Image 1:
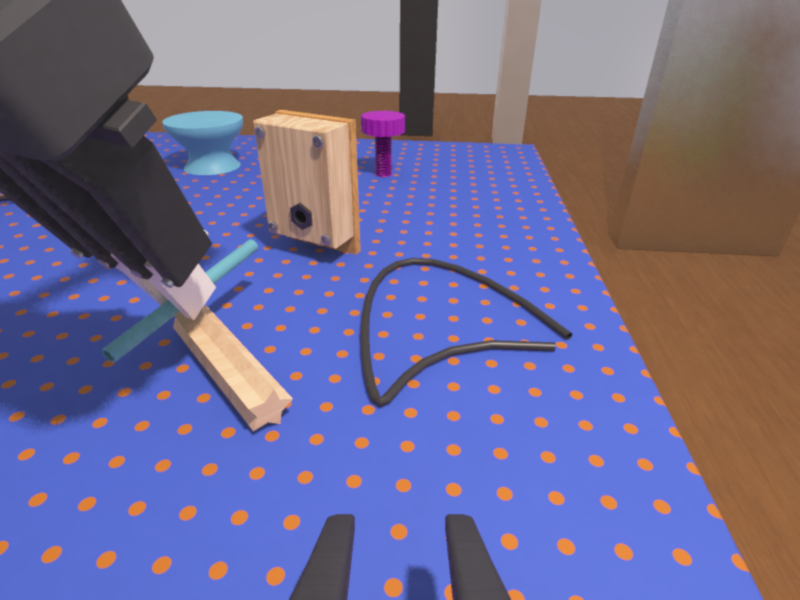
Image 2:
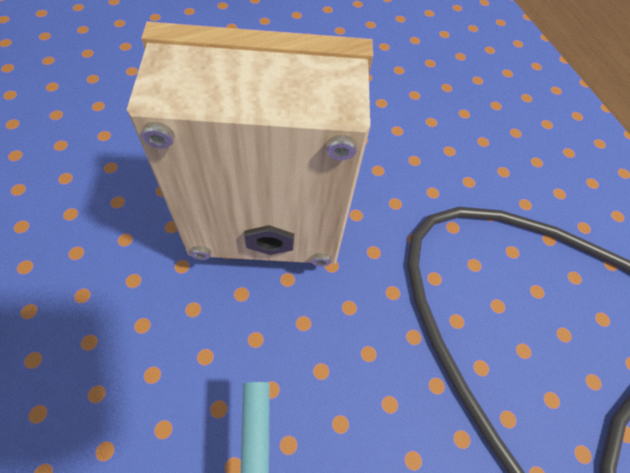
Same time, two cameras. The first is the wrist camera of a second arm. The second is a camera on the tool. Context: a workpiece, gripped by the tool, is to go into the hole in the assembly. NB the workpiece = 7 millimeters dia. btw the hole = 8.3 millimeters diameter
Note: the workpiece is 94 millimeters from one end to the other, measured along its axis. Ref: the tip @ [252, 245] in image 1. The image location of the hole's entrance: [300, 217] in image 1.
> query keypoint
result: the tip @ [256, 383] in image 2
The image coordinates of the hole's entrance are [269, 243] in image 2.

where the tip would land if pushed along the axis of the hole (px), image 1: [300, 218]
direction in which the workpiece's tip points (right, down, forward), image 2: [-0.03, -0.92, 0.40]
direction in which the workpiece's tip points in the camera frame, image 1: [0.40, -0.55, 0.73]
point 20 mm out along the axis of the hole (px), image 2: [263, 305]
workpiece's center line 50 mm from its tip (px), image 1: [186, 295]
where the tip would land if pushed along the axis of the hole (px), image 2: [268, 244]
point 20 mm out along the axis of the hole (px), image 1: [278, 229]
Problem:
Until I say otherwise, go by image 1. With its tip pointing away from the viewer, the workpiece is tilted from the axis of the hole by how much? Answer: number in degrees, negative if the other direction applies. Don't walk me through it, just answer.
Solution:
+1
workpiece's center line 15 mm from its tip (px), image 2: [255, 445]
